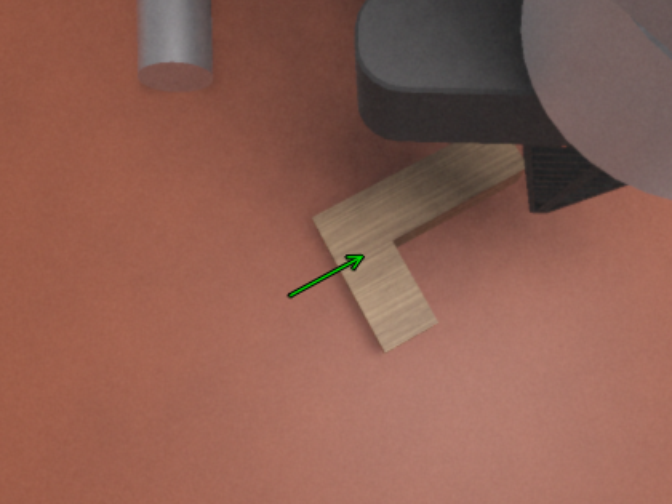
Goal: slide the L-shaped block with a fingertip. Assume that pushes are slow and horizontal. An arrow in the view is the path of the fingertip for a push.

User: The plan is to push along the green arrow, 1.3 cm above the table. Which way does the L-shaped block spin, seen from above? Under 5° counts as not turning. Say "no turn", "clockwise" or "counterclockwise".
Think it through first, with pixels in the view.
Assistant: The push goes from (290, 295) to (361, 256).
In the view, it goes mostly right.
The center of mass is at (410, 228).
The push's line passes through the center of mass.
Pushing right, through the center of mass, slides it with almost no turn.
Answer: no turn
